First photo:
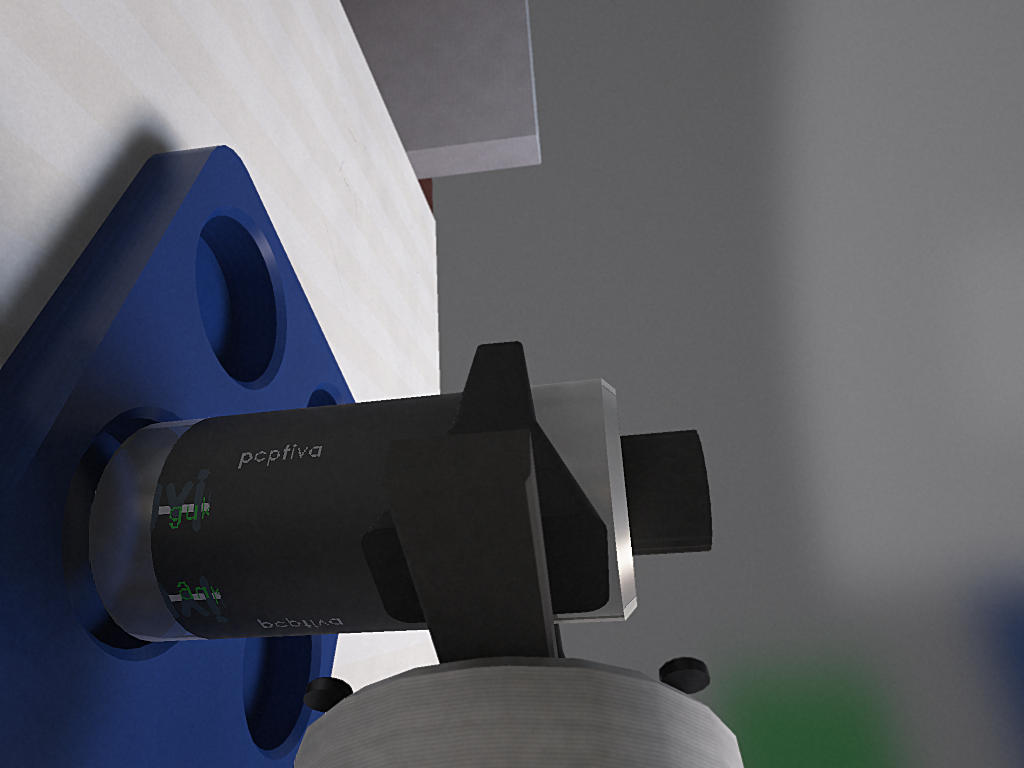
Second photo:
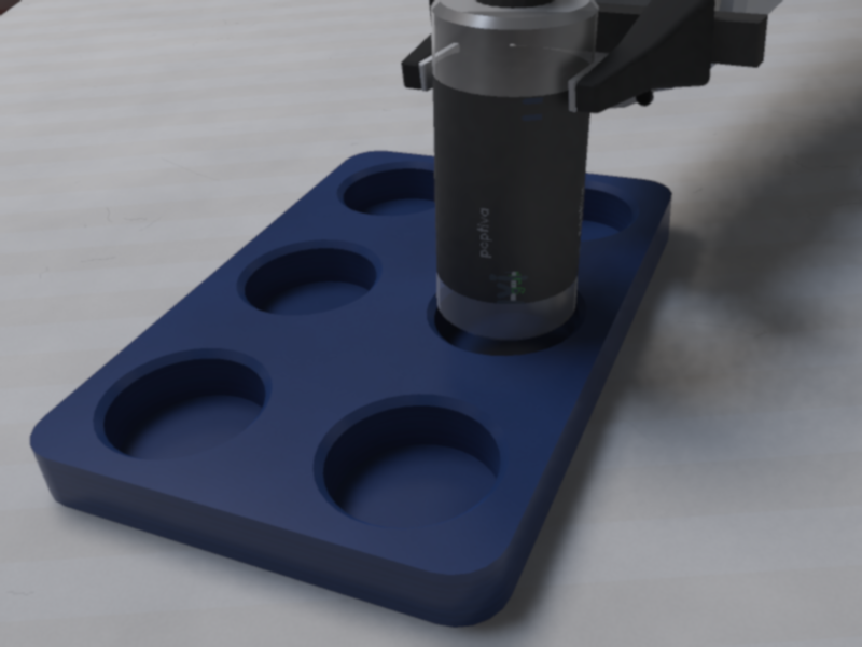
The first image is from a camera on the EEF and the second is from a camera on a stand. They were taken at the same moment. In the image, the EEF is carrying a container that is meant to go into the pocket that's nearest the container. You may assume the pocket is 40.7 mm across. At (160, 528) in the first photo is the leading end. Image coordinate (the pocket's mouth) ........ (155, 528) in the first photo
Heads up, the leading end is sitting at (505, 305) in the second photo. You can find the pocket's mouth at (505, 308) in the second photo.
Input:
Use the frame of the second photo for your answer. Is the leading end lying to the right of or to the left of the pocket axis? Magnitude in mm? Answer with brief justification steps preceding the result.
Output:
Leading end at (505, 305), pocket at (505, 308)
Gap along the axis ≈ 1.1 mm
Pushed straight in, it lands at (506, 308)
Its miss has a component of 0.2 px to the right
Scale that way ≈ 3.59 px/mm
Offset = 0.2 / 3.59 = 0.1 mm
Answer: right, 0.1 mm
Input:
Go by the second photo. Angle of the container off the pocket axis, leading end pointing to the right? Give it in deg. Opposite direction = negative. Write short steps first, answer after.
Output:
Leading end at (505, 305)
50 mm back along its center line: (510, 135)
If it were straight, that would be at (500, 136)
The difference has a component of 10.5 px to the right
At about 4.03 px/mm, that's 10.5 / 4.03 = 2.6 mm
Its back end leans asin(2.6 / 50) = 3° that way, so its leading end points to the left
Answer: -3
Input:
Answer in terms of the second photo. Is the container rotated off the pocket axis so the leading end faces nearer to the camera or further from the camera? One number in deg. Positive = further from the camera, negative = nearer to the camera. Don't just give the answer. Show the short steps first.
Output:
If it were straight, the container would be seen about 57° from end-on
It's seen about 58° from end-on
Its back end leans 58 - 57 = 1° further from the camera, so its leading end points nearer to the camera
Answer: -1
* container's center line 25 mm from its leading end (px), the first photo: (289, 519)
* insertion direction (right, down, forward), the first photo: [-0.99, 0.09, 0.10]
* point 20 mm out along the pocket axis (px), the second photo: (503, 246)
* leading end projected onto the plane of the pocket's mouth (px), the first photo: (155, 529)
